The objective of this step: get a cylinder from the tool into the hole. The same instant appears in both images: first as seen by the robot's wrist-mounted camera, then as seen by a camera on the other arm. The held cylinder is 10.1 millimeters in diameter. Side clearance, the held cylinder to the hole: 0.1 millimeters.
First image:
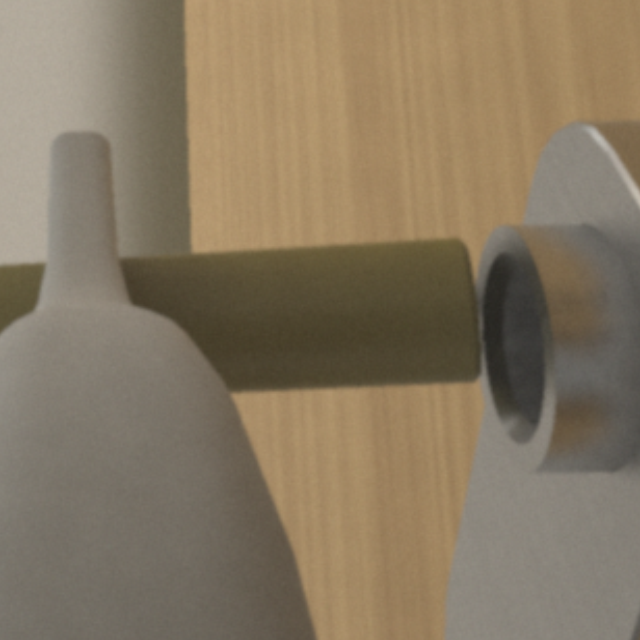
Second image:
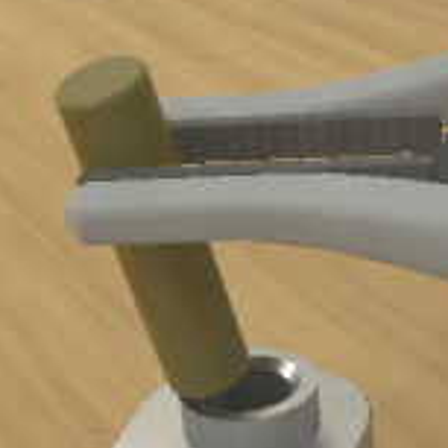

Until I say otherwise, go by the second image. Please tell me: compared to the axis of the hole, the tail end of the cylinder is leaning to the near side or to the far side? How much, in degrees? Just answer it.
Near side, 6°
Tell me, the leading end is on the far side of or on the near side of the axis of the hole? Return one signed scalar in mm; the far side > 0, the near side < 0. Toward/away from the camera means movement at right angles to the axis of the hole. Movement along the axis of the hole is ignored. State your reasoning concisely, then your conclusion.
The second image: leading end at (209,372), hole at (247,383)
The first image: leading end at (472,308), hole at (511,346)
Let g be the gap along the axis, d the offset away from the second image's camera, and s the offset to the right in the second image
s ≈ -4.2 mm
In the second image it looks 1.8 mm out along the axis: 0.86 g + 0.51 d + 0.01 s = 1.8
In the first image it looks -2.6 mm across the axis (down is positive): -0.93 d + 0.38 s = -2.6
Solving: g = 1.5 mm, d = 1.1 mm
Final answer: 1.1
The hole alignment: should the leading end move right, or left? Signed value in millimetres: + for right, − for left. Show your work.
Leading end at (209,372), hole at (247,383)
Gap along the axis ≈ 1.4 mm
Pushed straight in, it lands at (211,382)
Its miss has a component of 35.8 px left
Scale that way ≈ 8.59 px/mm
Offset = 35.8 / 8.59 = 4.2 mm
Final answer: 4.2
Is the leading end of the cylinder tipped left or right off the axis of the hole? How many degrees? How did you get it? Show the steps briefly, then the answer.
Leading end at (209,372)
30 mm back along its center line: (127,154)
If it were straight, that would be at (177,130)
The difference has a component of 51.9 px left
At about 9.5 px/mm, that's 51.9 / 9.5 = 5.5 mm
Its tail end leans asin(5.5 / 30) = 11° that way, so its leading end points right
Final answer: Right, 11°
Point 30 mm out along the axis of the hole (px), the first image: (69,352)
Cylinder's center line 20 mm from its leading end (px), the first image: (192,323)
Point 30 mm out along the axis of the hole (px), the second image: (218,141)
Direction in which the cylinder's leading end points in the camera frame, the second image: [0.29, 0.76, 0.59]
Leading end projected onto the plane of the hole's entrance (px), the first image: (492,308)
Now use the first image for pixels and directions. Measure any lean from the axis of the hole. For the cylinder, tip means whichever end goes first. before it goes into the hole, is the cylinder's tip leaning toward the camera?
yes
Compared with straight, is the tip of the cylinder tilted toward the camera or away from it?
The tip is tilted 12° toward the camera.
